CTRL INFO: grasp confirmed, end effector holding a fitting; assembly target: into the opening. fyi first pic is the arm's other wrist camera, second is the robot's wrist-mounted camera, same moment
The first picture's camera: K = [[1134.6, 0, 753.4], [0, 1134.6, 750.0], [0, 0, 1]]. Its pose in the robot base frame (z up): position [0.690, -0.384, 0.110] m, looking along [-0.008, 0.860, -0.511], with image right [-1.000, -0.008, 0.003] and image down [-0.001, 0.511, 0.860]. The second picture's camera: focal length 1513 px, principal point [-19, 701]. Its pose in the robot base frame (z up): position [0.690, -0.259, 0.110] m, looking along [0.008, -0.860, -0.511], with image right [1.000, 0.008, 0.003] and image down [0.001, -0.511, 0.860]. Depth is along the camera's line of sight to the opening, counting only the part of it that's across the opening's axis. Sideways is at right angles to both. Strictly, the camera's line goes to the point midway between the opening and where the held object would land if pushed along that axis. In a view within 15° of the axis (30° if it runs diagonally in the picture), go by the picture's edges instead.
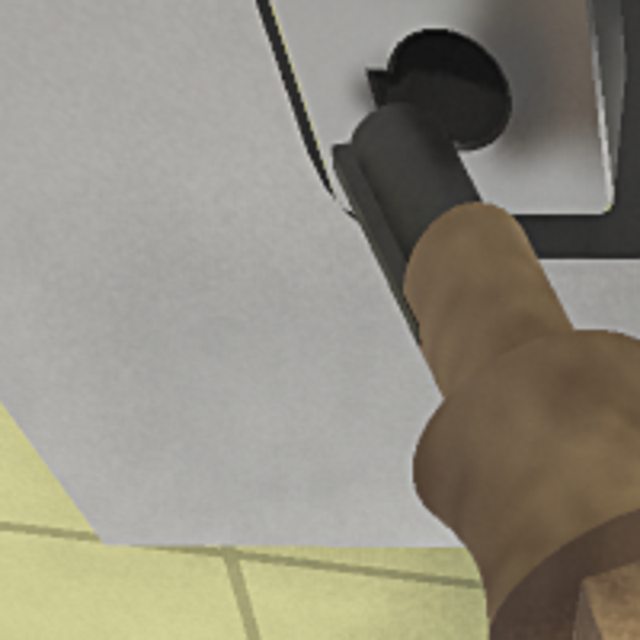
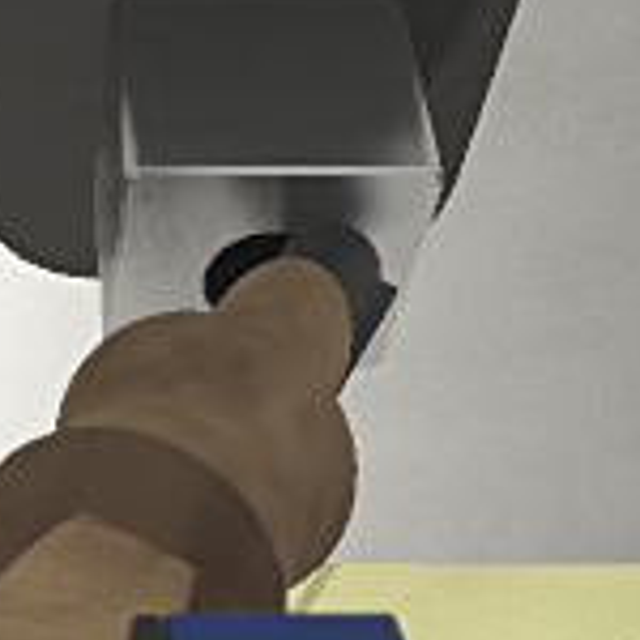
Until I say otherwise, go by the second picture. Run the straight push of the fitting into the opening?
Not yet. Tilt the fitting's back end 21 degrees to the right and 22 degrees away from the viewer, pivoting on its leading end. Turn it 10 degrees anticlockwise, as seen from its back end. Shift the fitting 5 mm to the left and 1 mm away from the viewer. Then push it straight in.
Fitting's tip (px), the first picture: [397, 145]
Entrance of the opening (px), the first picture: [449, 92]
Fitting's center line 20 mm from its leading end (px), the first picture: [504, 358]
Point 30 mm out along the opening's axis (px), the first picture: [381, 381]
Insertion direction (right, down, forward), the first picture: [0.00, -0.86, 0.51]
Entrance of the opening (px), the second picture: [262, 279]
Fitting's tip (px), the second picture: [331, 269]
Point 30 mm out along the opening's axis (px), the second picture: [309, 622]
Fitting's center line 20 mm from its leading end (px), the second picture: [238, 409]
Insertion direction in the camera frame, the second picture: [0.00, -0.86, 0.51]
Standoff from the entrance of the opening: 2 mm
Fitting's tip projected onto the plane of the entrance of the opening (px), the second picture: [328, 250]
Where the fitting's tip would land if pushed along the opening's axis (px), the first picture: [401, 130]
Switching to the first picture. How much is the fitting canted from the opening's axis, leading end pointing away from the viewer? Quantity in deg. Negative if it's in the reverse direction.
-1
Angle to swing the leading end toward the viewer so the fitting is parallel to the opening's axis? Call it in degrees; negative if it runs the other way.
-1
